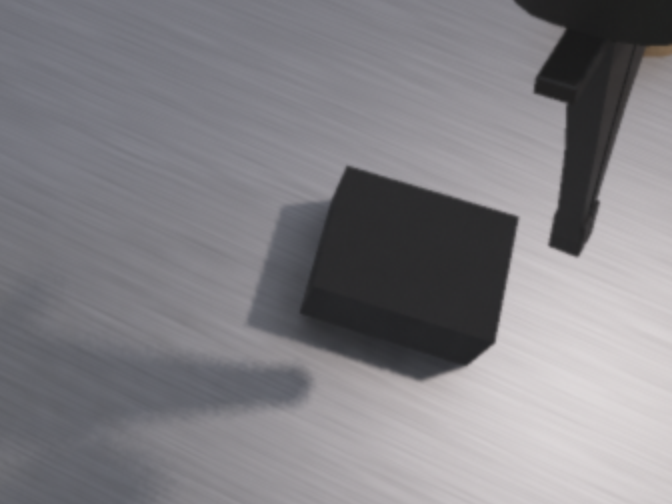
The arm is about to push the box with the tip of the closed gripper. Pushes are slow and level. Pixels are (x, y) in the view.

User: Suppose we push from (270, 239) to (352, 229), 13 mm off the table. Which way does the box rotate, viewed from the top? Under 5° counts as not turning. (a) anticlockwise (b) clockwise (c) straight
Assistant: b

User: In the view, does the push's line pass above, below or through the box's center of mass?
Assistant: Above it

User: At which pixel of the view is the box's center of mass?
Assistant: (406, 266)

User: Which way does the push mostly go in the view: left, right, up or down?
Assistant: right
